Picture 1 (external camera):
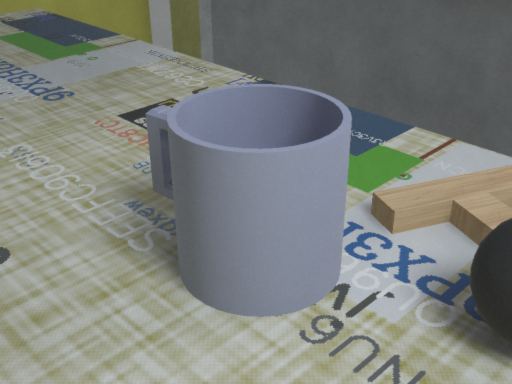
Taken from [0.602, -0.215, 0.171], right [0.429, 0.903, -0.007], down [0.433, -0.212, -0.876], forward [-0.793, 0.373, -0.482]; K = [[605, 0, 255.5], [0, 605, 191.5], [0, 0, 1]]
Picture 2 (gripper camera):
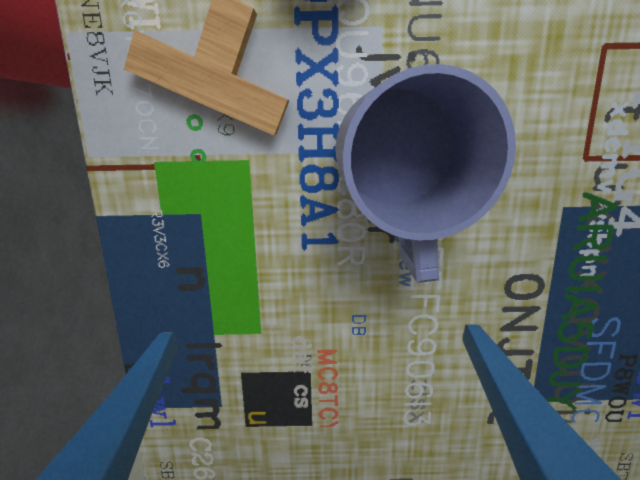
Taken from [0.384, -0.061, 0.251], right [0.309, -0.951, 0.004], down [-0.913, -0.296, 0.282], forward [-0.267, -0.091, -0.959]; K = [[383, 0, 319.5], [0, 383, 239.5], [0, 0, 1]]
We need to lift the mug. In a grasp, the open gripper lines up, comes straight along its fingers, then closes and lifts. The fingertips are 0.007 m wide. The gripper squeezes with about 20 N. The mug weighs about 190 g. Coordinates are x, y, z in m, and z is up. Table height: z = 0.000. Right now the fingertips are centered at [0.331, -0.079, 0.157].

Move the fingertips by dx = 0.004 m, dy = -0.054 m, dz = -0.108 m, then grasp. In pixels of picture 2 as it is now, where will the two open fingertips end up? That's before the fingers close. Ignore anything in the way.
[342, 257] and [485, 253]

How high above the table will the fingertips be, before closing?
0.049 m

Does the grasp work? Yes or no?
Yes

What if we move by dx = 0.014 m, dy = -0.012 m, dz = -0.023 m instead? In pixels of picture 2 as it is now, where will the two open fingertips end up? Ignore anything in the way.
[244, 276] and [488, 270]

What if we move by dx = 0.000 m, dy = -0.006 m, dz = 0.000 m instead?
[197, 344] and [483, 337]

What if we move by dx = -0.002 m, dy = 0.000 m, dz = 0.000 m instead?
[174, 345] and [460, 338]

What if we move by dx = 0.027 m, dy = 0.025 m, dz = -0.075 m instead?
[192, 181] and [373, 177]
